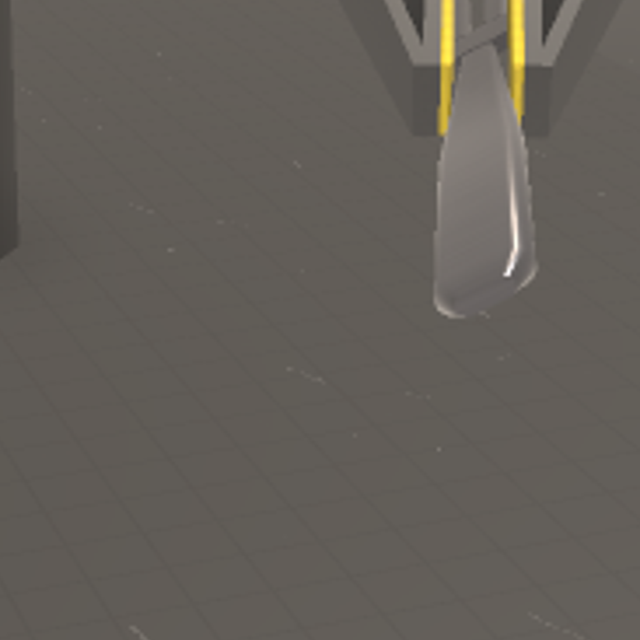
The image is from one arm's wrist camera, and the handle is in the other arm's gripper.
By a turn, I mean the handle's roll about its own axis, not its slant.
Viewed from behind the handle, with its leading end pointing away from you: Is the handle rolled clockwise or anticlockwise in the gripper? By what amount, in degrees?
Clockwise, 29 deg

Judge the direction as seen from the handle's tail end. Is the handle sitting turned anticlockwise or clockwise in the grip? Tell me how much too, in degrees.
Clockwise, 29 deg
